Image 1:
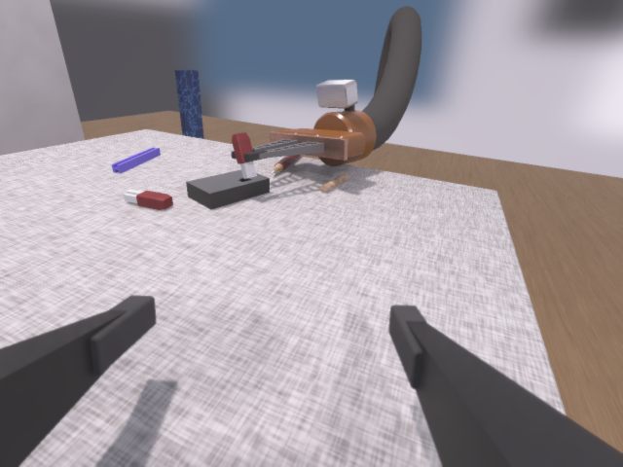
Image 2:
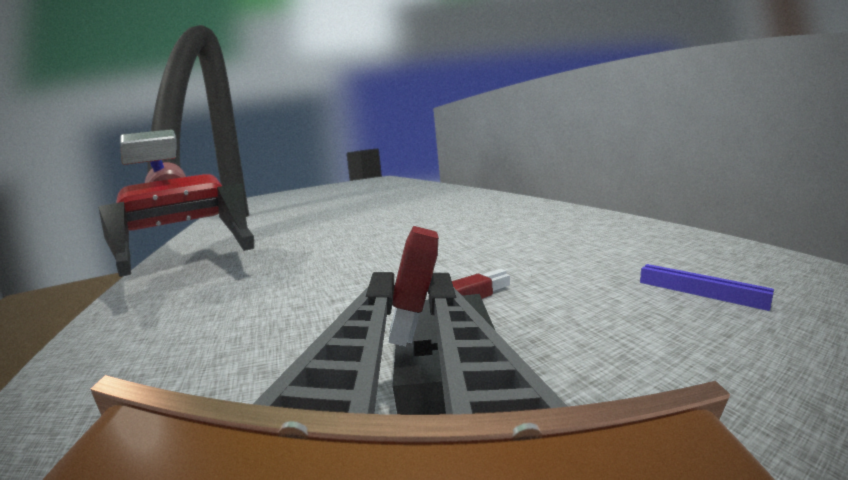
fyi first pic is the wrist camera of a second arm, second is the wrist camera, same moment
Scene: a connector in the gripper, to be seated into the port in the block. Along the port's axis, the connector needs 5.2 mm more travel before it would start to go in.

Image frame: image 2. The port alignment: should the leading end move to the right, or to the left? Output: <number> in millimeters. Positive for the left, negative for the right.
-9
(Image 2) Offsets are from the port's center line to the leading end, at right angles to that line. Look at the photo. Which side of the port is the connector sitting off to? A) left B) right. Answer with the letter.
A
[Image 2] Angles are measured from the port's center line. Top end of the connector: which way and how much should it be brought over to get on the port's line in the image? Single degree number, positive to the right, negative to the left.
-20.1°
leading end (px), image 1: [250, 177]
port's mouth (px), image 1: [245, 179]
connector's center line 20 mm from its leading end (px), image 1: [245, 157]
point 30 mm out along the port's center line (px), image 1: [244, 150]
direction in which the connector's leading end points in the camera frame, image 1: [0.21, 0.94, 0.26]
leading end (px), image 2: [397, 337]
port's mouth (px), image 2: [422, 347]
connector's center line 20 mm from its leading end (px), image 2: [409, 290]
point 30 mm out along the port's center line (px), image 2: [414, 274]
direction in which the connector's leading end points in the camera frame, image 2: [-0.25, 0.95, 0.20]
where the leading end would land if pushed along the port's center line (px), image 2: [399, 349]
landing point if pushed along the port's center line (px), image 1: [250, 182]
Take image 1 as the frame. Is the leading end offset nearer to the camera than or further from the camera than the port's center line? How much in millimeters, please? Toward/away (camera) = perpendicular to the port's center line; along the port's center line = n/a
7 mm nearer
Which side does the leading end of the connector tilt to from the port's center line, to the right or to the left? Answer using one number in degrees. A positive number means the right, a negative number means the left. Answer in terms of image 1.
+13.1
